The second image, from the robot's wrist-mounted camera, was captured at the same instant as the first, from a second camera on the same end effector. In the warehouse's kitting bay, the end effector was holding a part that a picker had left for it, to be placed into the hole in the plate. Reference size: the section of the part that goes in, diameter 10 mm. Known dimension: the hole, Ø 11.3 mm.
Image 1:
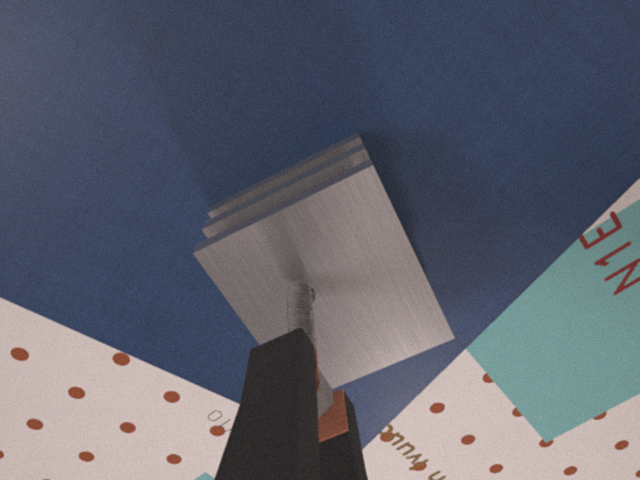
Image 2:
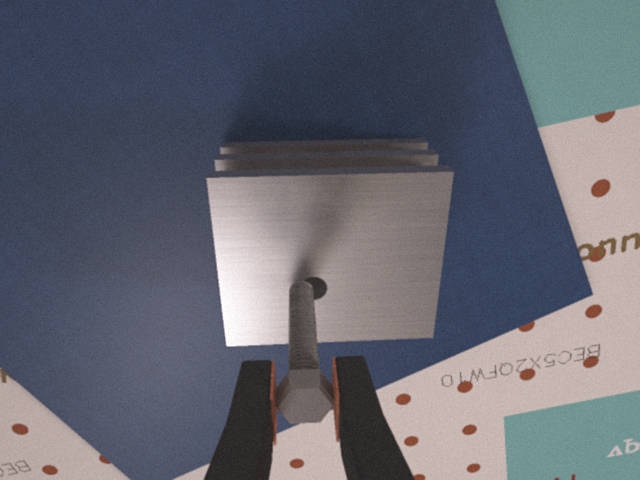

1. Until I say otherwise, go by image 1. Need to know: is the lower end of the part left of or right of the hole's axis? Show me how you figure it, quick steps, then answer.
Tip at (299, 289), hole at (302, 296)
Gap along the axis ≈ 3.3 mm
Pushed straight in, it lands at (299, 285)
Its miss has a component of 2.4 px left
Scale that way ≈ 2.45 px/mm
Offset = 2.4 / 2.45 = 1.0 mm
Answer: Left

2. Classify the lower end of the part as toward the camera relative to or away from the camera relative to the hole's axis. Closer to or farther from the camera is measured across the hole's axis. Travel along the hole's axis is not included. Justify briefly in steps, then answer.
Image 1: tip at (299, 289), hole at (302, 296)
Image 2: tip at (301, 290), hole at (313, 288)
Let g be the gap along the axis, d the offset away from image 1's camera, and s the offset to the right in image 1
s ≈ -1.0 mm
In image 1 it looks -2.4 mm out along the axis: 0.56 g + 0.83 d = -2.4
In image 2 it looks -5.0 mm across the axis (right is positive): 0.87 d + 0.48 s = -5.0
Solving: g = 3.4 mm, d = -5.2 mm
Answer: Toward
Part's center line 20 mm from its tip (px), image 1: (300, 320)
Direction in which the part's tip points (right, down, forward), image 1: [-0.05, -0.46, 0.89]
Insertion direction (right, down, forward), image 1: [-0.05, -0.46, 0.89]
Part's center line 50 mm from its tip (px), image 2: (304, 379)
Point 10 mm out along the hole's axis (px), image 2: (314, 302)
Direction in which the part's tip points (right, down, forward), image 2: [-0.05, -0.46, 0.89]
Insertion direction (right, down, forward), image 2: [-0.05, -0.46, 0.89]
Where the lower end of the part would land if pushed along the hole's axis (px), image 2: (301, 286)
